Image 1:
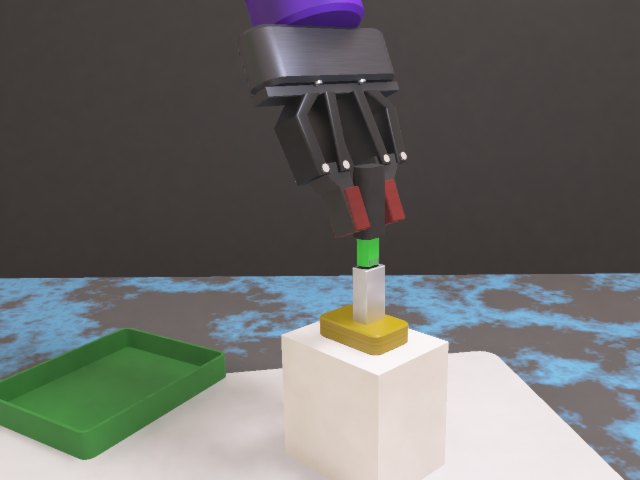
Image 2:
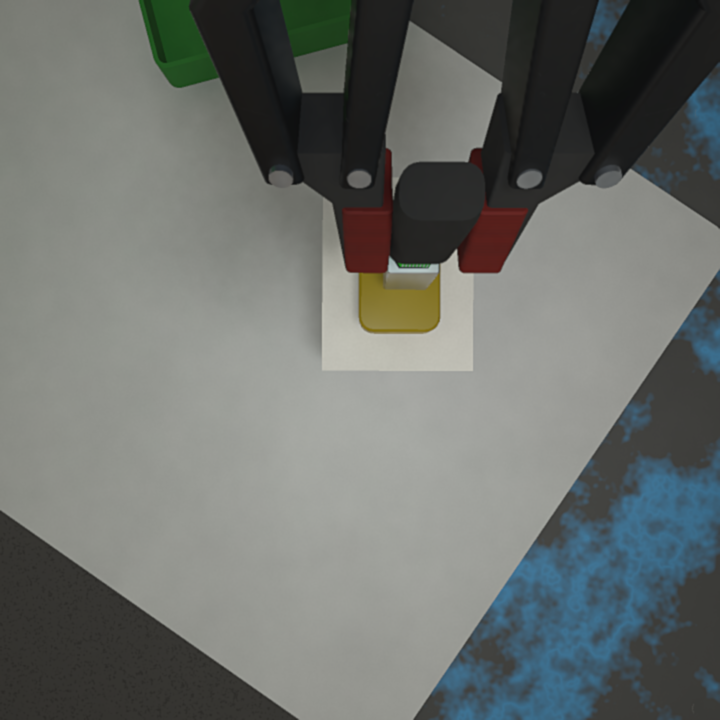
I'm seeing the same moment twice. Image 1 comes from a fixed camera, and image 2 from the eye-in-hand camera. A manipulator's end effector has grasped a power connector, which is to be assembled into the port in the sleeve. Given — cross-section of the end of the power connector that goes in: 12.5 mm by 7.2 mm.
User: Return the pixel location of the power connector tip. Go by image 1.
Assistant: [369, 264]
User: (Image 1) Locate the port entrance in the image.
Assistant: [368, 266]
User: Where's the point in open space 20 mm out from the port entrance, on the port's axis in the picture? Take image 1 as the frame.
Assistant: [368, 232]
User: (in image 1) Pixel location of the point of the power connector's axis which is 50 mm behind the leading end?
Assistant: [368, 176]
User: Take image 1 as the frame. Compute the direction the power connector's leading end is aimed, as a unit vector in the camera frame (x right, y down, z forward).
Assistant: [0.02, 0.97, 0.25]
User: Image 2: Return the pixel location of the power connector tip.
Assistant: [414, 255]
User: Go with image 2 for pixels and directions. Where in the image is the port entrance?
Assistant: [413, 256]
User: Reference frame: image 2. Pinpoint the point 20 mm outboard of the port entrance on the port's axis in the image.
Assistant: [420, 239]
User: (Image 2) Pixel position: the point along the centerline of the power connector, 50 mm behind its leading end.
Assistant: [437, 201]
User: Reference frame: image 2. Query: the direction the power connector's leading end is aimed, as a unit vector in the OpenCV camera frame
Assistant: [0.01, 0.02, 1.00]
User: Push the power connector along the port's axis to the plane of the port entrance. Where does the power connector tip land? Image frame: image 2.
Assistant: [414, 256]
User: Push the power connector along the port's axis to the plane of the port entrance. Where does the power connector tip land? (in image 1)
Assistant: [369, 266]
